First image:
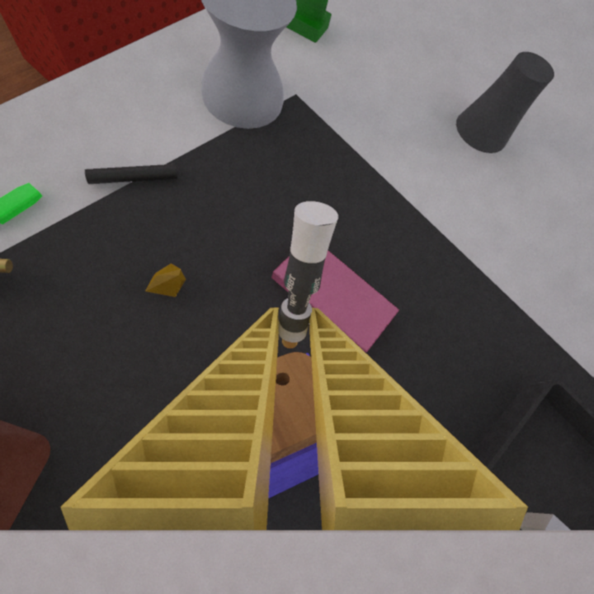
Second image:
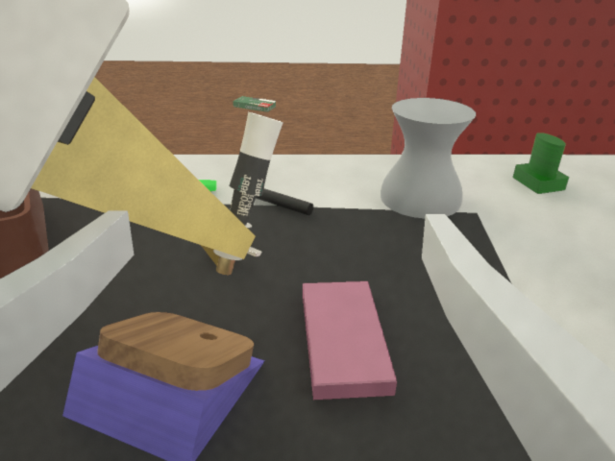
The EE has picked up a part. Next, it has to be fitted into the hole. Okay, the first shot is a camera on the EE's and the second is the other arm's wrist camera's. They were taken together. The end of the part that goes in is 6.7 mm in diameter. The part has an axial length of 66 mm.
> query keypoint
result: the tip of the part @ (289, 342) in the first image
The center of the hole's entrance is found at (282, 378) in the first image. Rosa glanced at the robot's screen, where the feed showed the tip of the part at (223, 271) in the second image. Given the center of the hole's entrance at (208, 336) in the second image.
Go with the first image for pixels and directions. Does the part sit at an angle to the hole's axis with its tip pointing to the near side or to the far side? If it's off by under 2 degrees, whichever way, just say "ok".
ok
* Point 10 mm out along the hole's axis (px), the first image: (281, 367)
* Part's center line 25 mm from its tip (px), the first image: (297, 302)
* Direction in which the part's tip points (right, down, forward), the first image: [-0.14, 0.71, 0.69]
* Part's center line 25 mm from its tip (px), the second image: (239, 215)
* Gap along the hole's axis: 29.8 mm
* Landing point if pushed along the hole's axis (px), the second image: (212, 339)
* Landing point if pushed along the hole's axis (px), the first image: (290, 380)

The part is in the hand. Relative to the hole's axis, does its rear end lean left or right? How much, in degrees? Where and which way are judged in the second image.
5.2 degrees right

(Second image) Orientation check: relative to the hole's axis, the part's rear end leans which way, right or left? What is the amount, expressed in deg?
5.2 degrees right
